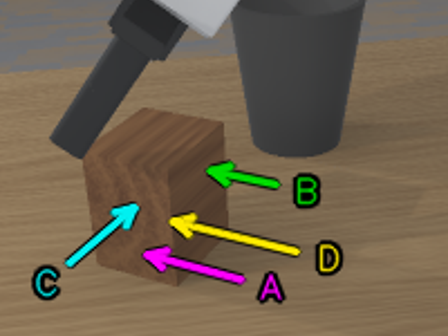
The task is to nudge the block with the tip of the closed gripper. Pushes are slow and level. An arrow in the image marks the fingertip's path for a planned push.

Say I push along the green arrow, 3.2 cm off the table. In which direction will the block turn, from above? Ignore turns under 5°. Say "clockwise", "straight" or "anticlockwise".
anticlockwise
